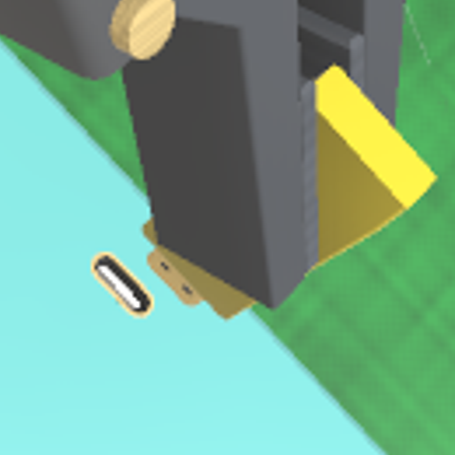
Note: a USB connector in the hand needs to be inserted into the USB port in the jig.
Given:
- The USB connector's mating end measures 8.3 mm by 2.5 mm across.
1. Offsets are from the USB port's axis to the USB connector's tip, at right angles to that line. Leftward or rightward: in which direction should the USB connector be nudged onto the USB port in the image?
Leftward
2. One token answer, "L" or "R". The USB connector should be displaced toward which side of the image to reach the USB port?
L
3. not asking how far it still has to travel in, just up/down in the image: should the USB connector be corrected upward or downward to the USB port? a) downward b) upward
b
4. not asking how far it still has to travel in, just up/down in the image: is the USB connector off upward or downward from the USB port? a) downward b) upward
a
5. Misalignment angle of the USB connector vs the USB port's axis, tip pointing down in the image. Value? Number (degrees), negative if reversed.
0
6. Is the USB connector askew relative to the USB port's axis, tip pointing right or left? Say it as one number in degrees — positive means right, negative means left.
0
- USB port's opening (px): (122, 284)
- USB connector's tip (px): (172, 279)
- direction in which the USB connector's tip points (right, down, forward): [-0.47, 0.27, 0.84]
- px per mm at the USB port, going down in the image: 7.7
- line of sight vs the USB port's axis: 25°
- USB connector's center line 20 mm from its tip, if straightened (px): (241, 229)
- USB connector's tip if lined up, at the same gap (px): (154, 260)
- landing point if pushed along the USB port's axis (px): (140, 302)
